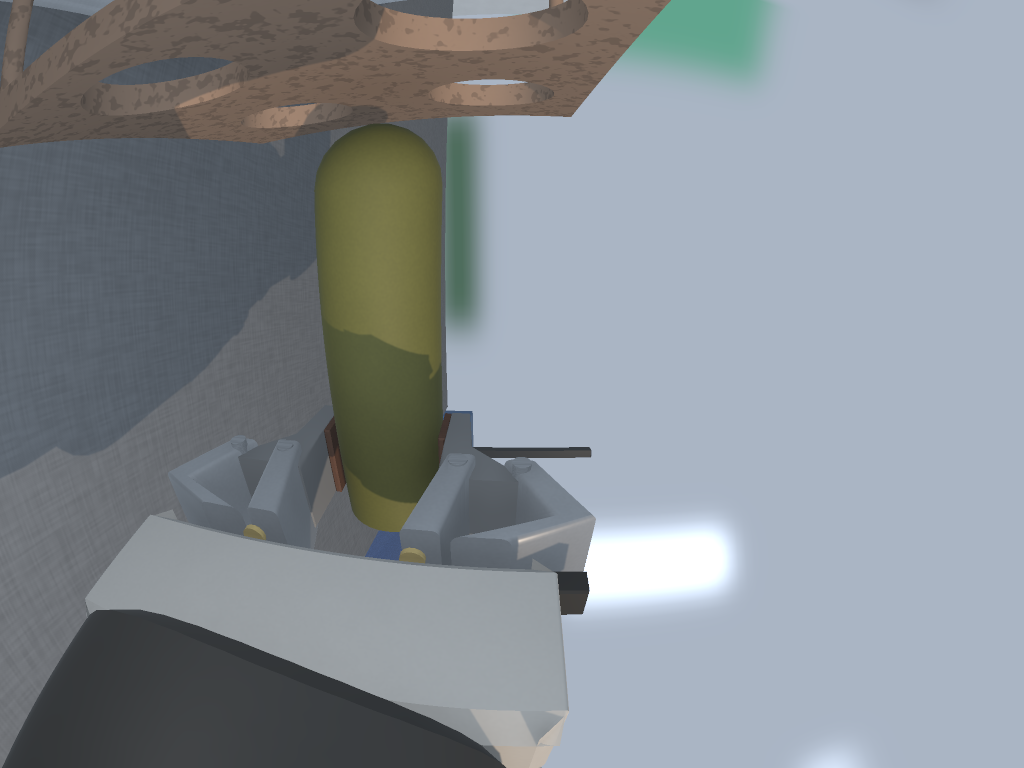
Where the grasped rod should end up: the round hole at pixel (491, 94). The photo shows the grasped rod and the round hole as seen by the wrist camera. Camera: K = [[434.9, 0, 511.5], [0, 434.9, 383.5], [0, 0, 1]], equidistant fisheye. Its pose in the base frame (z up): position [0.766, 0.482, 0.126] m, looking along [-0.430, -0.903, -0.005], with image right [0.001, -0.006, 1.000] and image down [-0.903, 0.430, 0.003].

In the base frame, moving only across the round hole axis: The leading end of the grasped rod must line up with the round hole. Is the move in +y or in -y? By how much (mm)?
17.1 mm -y
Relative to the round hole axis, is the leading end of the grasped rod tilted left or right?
Right
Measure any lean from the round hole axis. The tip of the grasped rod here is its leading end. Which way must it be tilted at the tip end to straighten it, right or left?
left
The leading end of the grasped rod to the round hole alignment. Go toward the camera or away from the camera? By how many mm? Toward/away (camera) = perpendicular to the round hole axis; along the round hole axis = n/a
12.6 mm away
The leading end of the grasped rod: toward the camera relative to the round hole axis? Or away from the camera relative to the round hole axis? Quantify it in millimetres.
12.6 mm toward
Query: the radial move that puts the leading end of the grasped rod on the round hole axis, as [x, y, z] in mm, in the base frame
[0.0, -17.1, 25.5]
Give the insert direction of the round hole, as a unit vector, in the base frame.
[1.00, 0.00, 0.00]
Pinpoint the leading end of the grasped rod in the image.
[379, 125]
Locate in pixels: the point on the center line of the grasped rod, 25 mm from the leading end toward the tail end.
[378, 225]
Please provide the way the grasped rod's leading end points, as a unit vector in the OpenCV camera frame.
[0.05, -0.90, -0.43]
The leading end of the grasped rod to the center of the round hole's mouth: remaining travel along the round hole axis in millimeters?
9.7 mm
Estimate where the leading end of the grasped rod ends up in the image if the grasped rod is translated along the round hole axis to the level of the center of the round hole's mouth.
[379, 87]
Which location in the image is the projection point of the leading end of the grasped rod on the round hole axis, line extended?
[491, 127]
